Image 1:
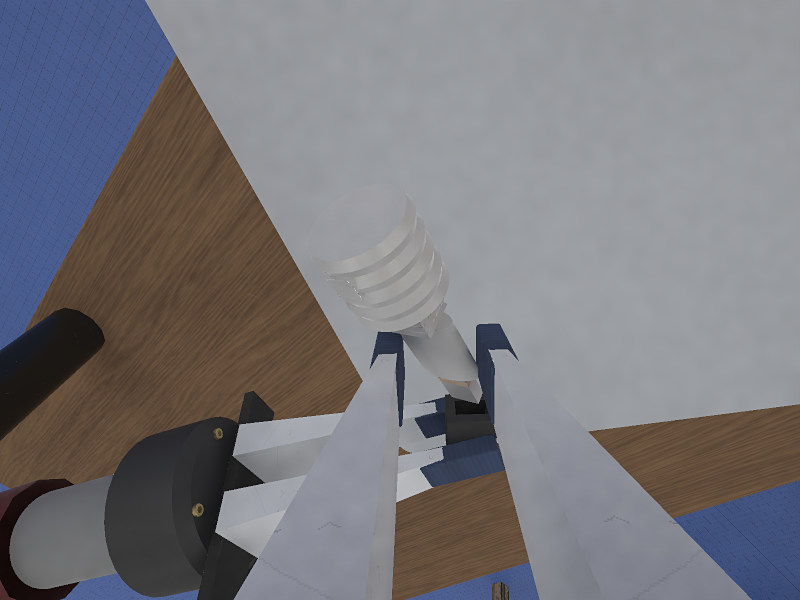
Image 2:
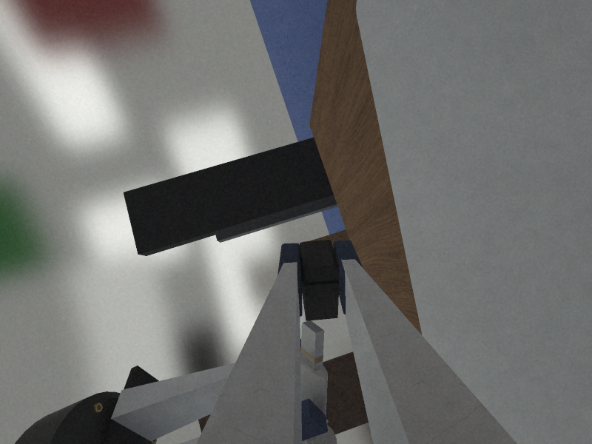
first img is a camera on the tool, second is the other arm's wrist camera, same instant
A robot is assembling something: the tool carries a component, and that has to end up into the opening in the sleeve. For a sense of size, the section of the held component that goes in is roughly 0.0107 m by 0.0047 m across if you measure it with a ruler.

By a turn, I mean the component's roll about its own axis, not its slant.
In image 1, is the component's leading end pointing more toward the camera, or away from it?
away
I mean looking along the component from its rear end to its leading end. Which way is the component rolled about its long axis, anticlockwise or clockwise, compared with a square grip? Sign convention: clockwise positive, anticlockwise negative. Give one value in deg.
27
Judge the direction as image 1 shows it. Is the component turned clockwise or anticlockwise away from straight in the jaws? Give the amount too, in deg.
27° clockwise
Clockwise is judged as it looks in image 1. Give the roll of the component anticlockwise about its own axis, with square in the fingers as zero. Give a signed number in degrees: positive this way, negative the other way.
-27
